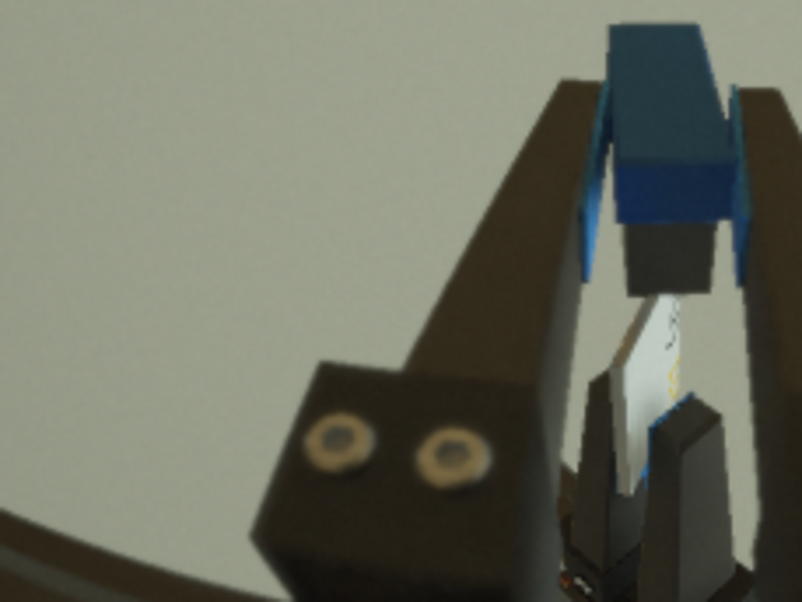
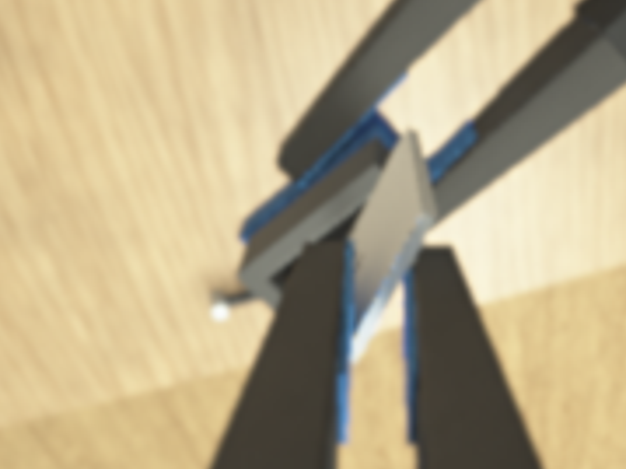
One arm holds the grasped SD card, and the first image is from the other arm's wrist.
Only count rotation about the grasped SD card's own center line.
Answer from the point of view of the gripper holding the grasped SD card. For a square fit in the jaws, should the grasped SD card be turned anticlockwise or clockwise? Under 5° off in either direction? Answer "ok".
anticlockwise
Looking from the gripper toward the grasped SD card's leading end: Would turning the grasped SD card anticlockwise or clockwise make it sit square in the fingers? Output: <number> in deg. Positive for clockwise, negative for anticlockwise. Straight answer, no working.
-24
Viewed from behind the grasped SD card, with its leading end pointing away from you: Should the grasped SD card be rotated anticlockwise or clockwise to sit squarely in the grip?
anticlockwise
